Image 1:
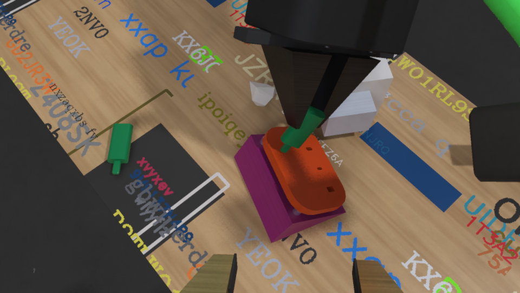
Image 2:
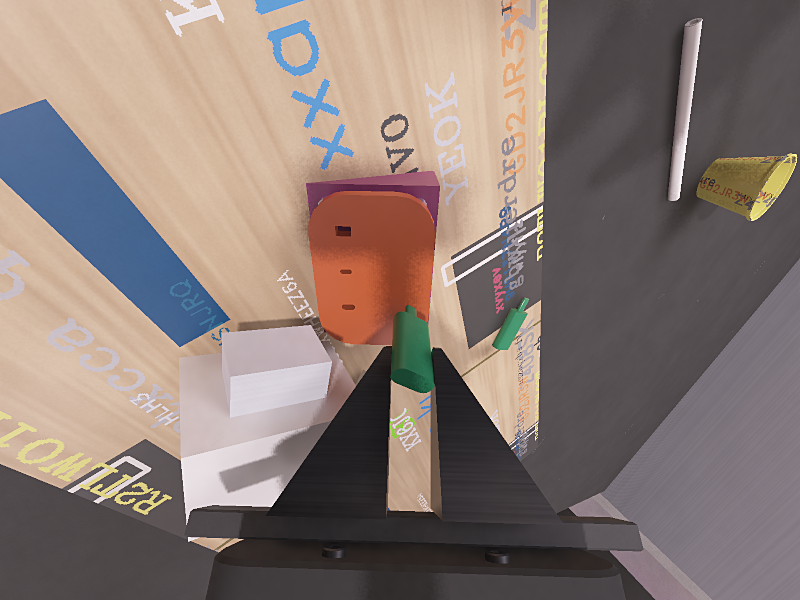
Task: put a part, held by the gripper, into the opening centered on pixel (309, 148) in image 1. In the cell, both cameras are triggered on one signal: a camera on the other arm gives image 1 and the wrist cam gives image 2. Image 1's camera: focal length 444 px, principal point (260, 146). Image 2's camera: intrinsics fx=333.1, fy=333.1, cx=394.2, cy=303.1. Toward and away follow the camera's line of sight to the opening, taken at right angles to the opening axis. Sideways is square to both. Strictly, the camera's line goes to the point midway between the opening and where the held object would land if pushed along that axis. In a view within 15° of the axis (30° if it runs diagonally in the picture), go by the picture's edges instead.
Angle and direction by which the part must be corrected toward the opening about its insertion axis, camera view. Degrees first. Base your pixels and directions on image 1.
29° counterclockwise
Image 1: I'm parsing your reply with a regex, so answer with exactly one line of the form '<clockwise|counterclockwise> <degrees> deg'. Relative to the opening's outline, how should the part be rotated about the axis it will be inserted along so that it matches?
counterclockwise 29 deg
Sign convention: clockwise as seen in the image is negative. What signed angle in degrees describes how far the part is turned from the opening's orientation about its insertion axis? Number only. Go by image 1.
-29
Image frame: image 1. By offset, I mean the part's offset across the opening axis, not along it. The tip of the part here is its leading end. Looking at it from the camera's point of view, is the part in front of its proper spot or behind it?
front
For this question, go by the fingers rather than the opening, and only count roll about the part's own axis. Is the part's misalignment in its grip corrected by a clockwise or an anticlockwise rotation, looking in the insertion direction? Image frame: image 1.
Anticlockwise
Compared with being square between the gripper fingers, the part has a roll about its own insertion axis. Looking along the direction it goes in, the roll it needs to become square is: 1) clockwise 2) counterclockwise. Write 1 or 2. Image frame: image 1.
2
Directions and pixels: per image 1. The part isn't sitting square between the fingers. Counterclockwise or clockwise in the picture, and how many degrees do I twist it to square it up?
Counterclockwise, 29°
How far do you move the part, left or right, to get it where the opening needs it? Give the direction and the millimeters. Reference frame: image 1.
11 mm right
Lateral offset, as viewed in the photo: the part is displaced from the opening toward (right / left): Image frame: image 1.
Left
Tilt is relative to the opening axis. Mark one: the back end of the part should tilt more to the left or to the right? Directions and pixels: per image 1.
right
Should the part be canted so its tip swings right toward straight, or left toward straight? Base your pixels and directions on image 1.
Left
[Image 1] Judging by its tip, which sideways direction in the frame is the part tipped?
Right
